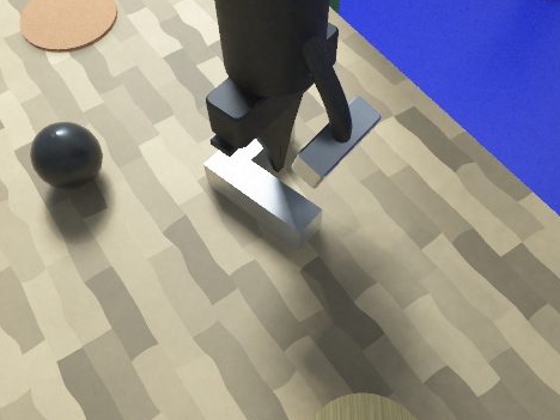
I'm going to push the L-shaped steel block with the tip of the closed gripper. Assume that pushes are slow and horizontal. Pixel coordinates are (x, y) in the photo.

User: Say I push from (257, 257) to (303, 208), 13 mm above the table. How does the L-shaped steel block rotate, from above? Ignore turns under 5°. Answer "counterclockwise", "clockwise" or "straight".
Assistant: counterclockwise
